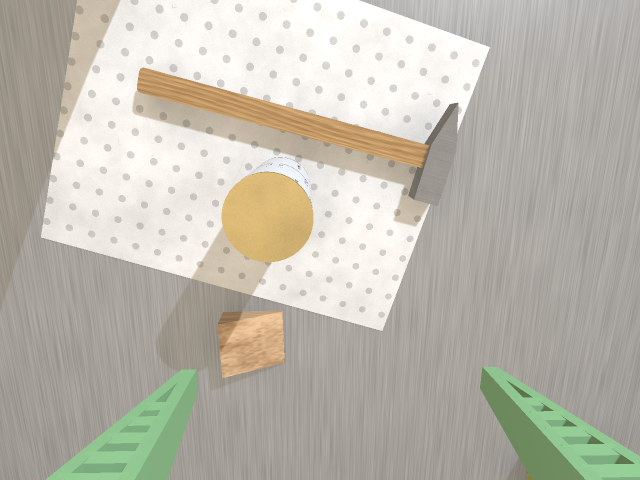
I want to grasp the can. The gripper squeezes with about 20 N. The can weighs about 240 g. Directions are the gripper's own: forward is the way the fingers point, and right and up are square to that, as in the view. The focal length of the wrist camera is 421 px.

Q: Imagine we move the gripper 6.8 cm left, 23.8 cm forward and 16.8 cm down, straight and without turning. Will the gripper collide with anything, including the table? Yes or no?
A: No

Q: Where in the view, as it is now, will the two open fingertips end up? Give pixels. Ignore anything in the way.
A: [199, 393] and [288, 392]
